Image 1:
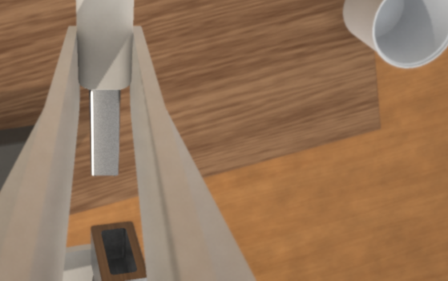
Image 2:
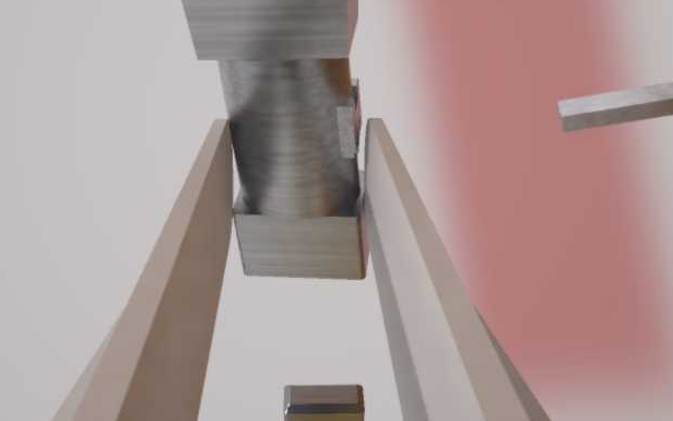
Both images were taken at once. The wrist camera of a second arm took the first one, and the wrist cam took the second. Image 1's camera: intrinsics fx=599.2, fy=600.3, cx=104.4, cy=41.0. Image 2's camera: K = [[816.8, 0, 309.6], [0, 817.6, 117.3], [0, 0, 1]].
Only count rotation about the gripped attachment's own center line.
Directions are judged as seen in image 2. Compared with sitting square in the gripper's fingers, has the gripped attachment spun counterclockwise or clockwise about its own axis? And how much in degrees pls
9.8 degrees clockwise
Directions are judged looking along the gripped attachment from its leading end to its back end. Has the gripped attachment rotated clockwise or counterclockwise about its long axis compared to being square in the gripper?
counterclockwise
